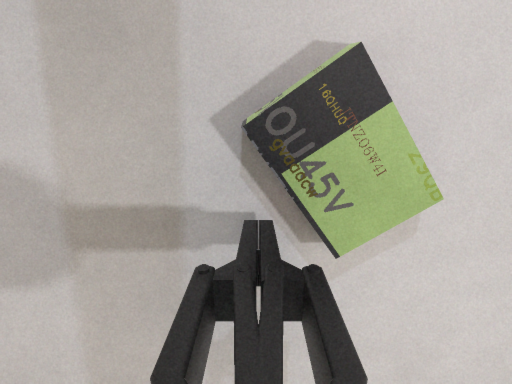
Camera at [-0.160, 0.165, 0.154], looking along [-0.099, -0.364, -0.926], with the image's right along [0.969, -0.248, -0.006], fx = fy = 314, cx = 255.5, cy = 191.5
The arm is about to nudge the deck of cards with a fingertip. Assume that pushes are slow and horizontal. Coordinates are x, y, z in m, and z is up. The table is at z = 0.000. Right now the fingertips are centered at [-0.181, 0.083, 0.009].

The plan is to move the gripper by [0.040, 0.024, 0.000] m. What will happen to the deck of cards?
It slides along with almost no turn.

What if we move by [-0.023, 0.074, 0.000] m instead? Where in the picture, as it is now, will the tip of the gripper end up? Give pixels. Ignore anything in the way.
[169, 108]

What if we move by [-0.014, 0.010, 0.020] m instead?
[224, 246]

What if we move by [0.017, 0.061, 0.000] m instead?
[262, 114]

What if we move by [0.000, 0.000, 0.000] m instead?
[258, 236]
